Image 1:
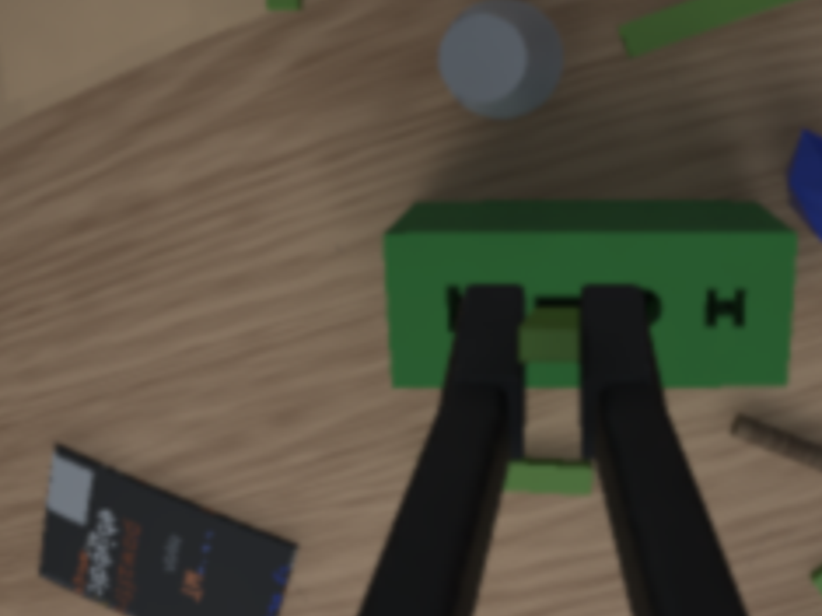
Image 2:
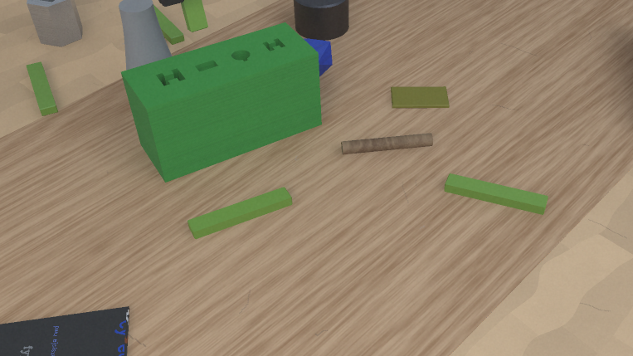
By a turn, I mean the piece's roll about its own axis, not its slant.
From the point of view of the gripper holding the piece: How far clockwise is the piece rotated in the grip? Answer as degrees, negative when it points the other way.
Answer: 0
